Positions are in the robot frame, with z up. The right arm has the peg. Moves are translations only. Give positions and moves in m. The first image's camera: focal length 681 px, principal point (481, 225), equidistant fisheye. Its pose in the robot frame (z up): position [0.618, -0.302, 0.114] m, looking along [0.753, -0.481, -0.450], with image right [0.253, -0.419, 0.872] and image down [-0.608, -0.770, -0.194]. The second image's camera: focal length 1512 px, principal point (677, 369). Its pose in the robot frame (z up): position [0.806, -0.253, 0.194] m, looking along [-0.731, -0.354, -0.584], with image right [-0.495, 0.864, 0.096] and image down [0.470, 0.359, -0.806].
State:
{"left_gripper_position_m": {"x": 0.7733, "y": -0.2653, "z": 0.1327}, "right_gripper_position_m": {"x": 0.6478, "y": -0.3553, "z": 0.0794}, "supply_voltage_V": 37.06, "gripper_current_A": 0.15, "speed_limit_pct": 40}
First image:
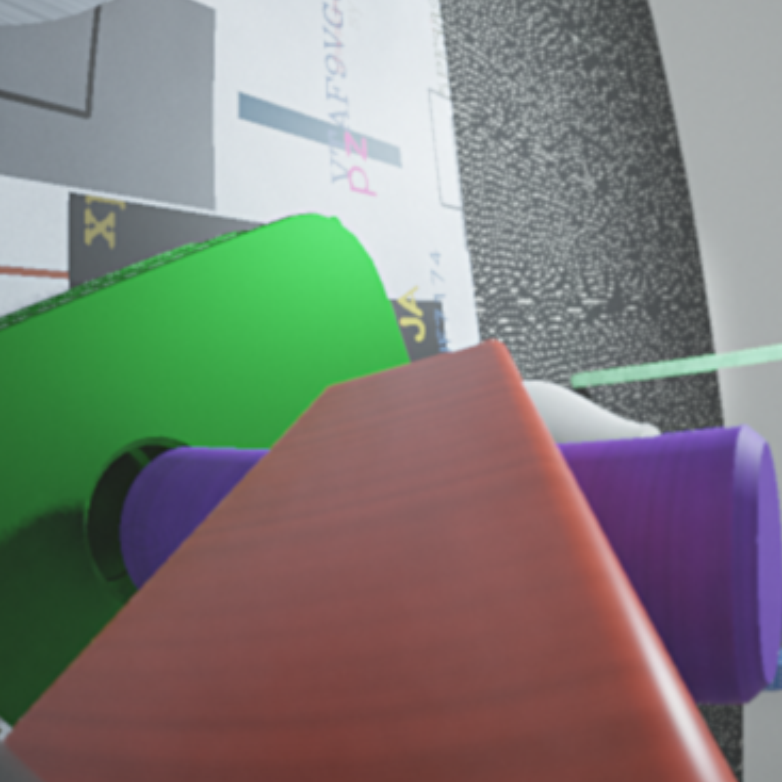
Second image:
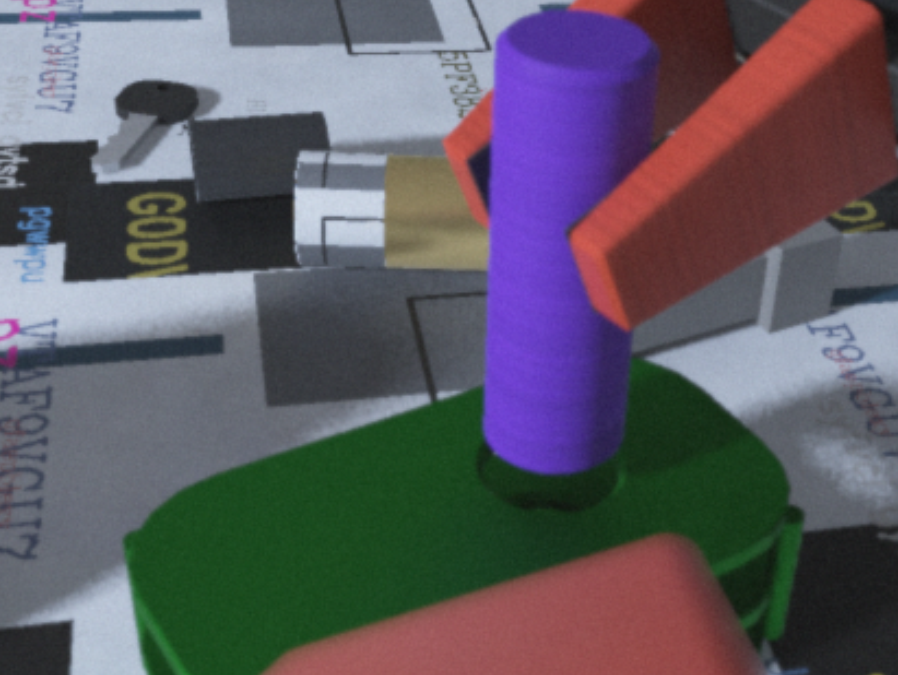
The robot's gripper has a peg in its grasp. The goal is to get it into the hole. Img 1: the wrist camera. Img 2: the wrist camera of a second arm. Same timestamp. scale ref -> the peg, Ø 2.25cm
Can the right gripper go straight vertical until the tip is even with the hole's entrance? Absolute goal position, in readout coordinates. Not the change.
{"x": 0.6478, "y": -0.3553, "z": 0.0736}
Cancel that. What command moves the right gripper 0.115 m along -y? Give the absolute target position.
{"x": 0.6478, "y": -0.4703, "z": 0.0794}
